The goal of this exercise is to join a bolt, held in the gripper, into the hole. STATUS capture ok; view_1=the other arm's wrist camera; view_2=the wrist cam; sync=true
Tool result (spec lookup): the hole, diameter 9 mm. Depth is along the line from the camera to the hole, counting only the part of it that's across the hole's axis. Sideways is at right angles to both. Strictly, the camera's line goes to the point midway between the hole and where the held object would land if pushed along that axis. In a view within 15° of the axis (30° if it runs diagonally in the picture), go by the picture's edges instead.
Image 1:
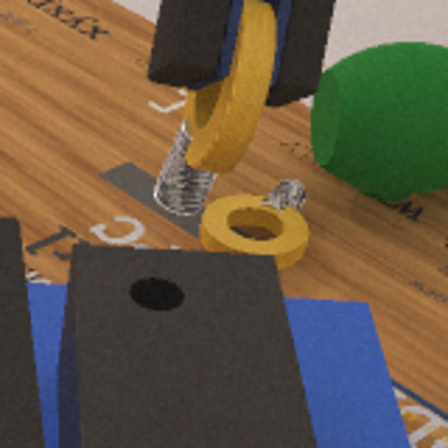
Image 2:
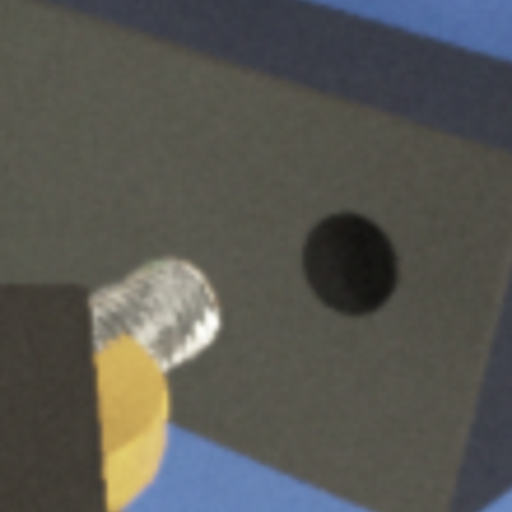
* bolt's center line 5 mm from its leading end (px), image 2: (140,326)
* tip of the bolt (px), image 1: (177,200)
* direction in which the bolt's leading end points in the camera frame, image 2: [0.68, -0.35, 0.64]
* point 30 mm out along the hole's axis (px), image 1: (183,134)
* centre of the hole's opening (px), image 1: (156,294)
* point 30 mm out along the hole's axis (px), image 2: (162,350)
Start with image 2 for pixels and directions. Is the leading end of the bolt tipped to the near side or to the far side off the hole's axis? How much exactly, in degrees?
near side, 11°
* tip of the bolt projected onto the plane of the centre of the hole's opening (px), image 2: (307,248)
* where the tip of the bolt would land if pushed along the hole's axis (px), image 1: (158,309)
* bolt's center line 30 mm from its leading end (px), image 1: (248,34)
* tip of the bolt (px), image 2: (181,303)
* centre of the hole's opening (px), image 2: (349,264)
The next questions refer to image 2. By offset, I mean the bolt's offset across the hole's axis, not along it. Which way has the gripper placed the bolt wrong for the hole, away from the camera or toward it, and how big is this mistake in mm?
Away from the camera, 3.1 mm.
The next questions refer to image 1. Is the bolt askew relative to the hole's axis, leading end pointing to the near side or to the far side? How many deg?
far side, 4°
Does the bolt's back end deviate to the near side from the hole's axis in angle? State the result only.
yes
